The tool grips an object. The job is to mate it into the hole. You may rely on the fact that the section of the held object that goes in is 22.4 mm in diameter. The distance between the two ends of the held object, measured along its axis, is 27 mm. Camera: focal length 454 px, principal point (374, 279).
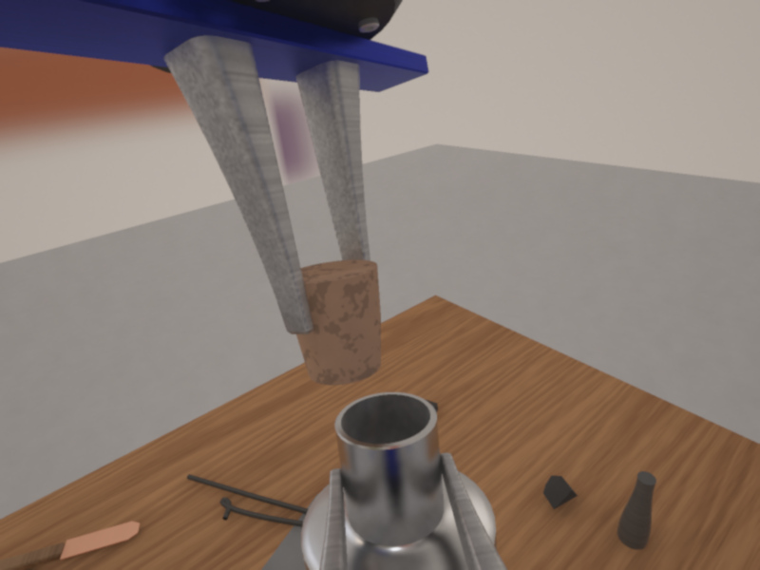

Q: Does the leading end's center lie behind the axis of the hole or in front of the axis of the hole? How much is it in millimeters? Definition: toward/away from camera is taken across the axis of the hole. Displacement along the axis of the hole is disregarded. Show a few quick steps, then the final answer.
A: Leading end at (344, 367), hole at (385, 416)
Gap along the axis ≈ 12.1 mm
Pushed straight in, it lands at (350, 408)
Its miss has a component of 12.9 px away from the viewer
Scale that way ≈ 1.99 px/mm
Offset = 12.9 / 1.99 = 6.5 mm
Answer: behind, 6.5 mm

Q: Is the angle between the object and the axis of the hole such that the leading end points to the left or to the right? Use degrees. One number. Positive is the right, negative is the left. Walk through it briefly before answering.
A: Leading end at (344, 367)
20 mm back along its center line: (334, 295)
If it were straight, that would be at (335, 295)
The difference has a component of 1.1 px to the left
At about 3.95 px/mm, that's 1.1 / 3.95 = 0.3 mm
Its tail end leans asin(0.3 / 20) = 1° that way, so its leading end points to the right
Answer: 1
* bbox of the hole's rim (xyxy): [341, 394, 430, 443]
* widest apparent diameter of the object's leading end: 73 px
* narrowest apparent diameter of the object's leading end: 30 px
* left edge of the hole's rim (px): (340, 423)
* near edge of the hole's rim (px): (390, 443)
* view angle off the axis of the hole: 59°
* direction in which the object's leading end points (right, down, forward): [0.12, 0.96, 0.24]
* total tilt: 1°
